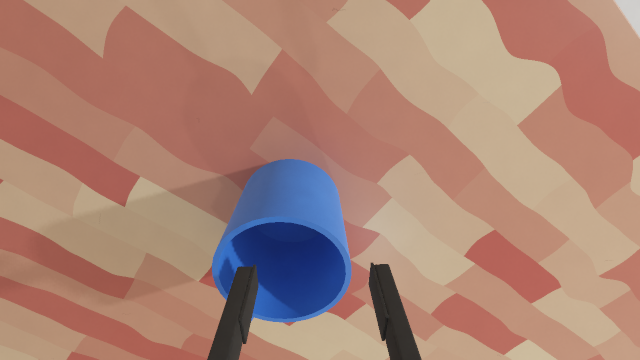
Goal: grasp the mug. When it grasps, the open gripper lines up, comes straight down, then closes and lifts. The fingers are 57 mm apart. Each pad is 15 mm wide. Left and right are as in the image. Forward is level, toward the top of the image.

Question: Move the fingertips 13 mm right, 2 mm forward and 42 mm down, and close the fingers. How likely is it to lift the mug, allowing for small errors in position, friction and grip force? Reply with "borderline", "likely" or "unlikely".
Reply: likely
